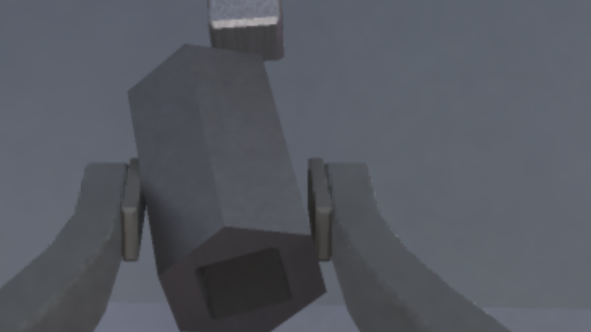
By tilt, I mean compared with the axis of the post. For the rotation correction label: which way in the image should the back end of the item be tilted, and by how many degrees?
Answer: Left, 8°

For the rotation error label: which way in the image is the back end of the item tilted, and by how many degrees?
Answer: Right, 8°

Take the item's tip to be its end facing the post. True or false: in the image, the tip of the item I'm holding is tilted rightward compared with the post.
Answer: False

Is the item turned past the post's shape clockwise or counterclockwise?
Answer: counterclockwise

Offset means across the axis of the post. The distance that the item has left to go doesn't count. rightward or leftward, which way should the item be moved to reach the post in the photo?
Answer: rightward

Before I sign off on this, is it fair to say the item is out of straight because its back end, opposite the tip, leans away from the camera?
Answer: No

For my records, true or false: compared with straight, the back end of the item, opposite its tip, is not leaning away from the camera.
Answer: True

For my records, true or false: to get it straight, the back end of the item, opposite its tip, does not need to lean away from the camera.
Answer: False

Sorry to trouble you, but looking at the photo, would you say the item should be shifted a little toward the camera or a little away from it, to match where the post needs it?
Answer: toward

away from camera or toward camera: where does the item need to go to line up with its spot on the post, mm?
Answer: toward camera, 3 mm
